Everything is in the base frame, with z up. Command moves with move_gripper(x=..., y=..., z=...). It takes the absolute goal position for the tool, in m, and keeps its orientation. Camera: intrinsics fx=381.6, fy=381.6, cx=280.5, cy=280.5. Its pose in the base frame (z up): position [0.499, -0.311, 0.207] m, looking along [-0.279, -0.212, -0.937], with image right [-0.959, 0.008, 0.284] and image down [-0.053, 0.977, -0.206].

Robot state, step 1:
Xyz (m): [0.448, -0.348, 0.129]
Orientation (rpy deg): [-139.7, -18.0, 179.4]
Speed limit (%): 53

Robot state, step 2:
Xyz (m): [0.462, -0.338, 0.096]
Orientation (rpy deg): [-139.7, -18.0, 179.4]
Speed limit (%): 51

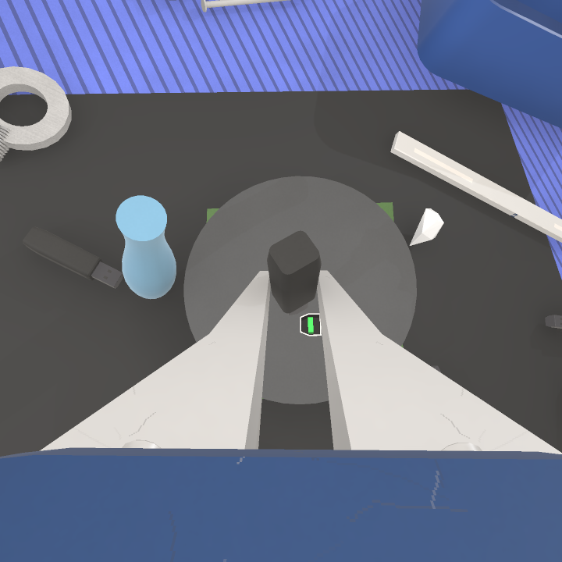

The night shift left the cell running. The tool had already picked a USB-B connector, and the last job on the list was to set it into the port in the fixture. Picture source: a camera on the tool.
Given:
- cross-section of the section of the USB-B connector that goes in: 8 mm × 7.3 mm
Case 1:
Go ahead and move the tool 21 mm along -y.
move_gripper(x=0.462, y=-0.359, z=0.096)
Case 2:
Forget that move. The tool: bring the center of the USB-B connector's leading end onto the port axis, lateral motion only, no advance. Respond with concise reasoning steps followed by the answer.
Now at [0.462, -0.338, 0.096]
Move by [-0.006, 0.005, 0.002]
x: 0.462 - 0.006 = 0.456
y: -0.338 + 0.005 = -0.333
z: 0.096 + 0.002 = 0.098
So: move_gripper(x=0.456, y=-0.333, z=0.098)
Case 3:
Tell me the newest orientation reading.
[-139.7, -18.0, 179.4]
